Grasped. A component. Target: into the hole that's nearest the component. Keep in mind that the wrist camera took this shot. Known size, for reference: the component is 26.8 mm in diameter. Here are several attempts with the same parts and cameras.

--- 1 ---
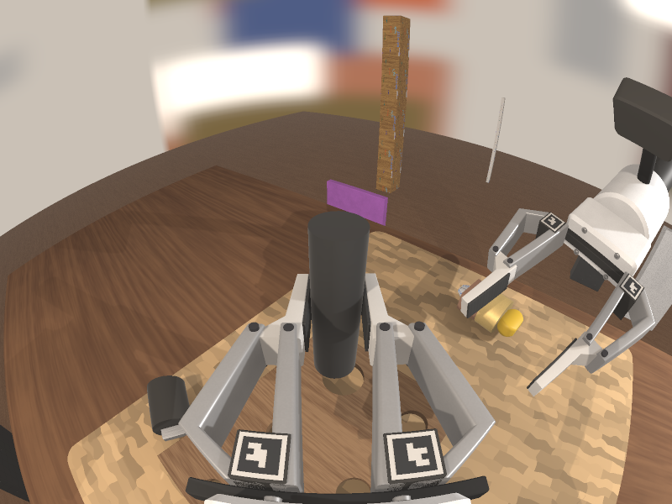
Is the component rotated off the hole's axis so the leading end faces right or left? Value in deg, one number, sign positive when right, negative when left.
-1
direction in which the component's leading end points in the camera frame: [-0.02, 0.83, 0.56]

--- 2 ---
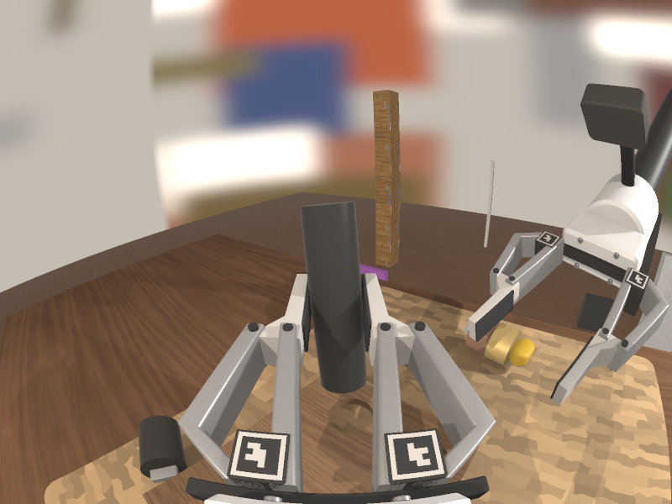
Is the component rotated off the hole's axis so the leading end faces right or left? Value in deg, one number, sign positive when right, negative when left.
+3
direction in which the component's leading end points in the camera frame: [0.09, 0.98, 0.19]

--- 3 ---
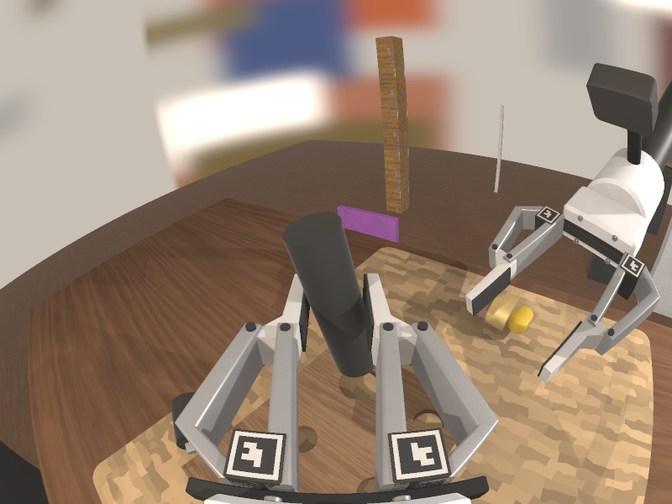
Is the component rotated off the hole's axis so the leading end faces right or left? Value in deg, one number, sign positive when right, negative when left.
+8
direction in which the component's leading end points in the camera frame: [0.24, 0.80, 0.55]

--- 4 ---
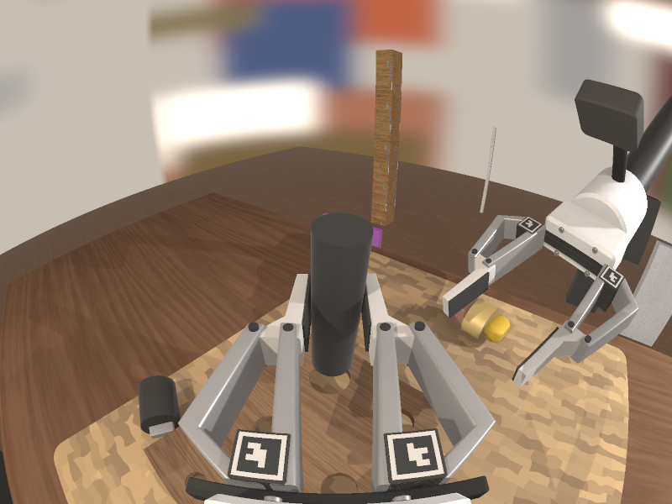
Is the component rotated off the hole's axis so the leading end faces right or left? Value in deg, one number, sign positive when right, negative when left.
-3
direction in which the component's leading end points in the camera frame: [-0.05, 0.80, 0.60]

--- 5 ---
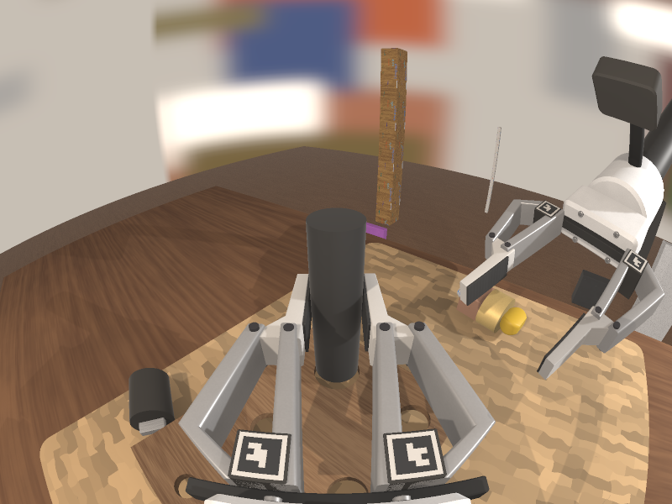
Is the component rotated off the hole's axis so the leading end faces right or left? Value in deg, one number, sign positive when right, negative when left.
0
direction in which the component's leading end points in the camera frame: [0.00, 0.87, 0.49]

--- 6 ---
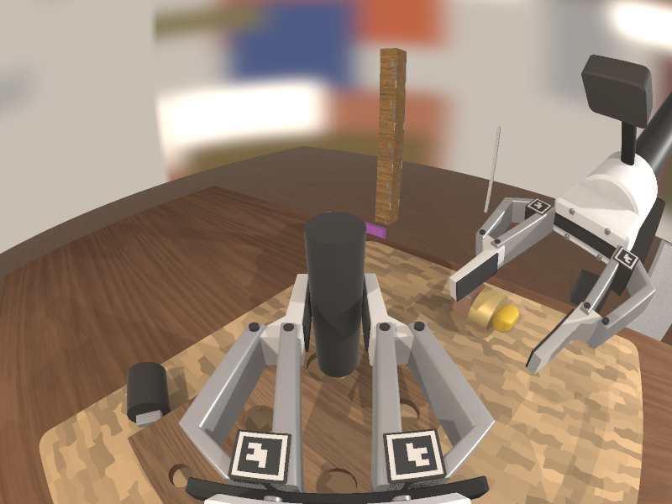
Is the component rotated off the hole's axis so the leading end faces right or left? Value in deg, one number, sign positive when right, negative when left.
+1
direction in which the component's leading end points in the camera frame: [0.02, 0.81, 0.58]

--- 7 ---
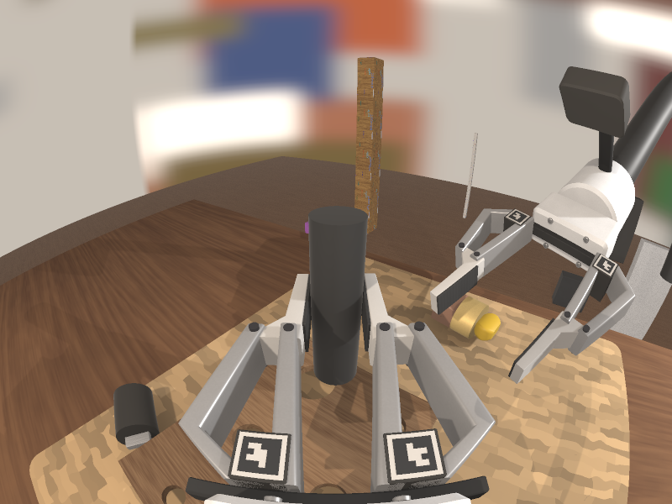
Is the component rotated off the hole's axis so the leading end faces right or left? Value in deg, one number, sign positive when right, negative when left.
-1
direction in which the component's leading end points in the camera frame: [-0.01, 0.90, 0.44]

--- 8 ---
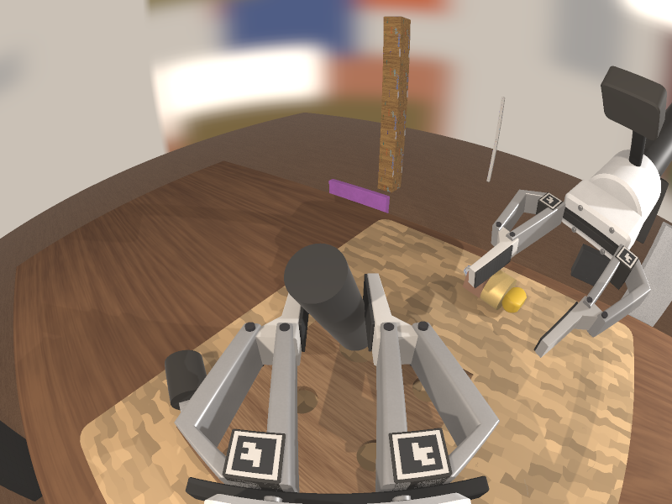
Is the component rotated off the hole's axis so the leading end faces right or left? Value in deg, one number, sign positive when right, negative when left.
+10
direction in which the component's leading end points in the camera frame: [0.22, 0.48, 0.85]
